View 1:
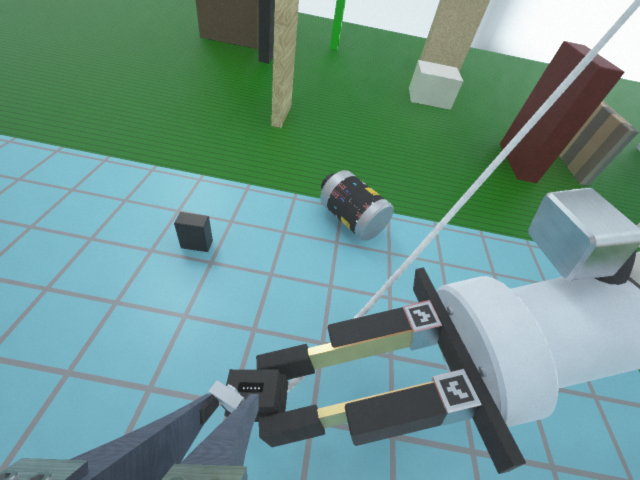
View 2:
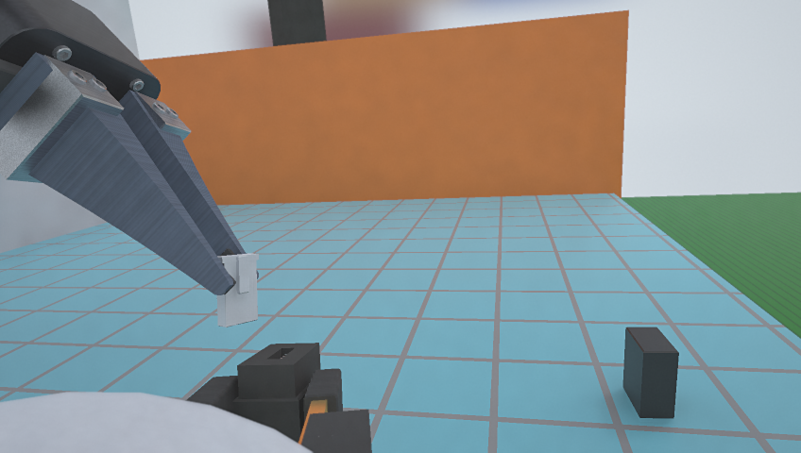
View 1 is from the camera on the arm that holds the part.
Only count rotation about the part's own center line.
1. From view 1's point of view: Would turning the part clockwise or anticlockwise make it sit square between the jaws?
Anticlockwise

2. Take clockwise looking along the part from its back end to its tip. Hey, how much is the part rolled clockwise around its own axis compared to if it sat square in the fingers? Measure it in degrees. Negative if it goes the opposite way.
27

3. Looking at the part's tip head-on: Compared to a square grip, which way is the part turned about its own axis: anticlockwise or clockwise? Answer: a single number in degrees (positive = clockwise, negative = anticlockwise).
-27

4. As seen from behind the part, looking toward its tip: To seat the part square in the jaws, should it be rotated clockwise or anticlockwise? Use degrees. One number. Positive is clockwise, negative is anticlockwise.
-27

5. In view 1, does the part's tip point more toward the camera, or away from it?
Away
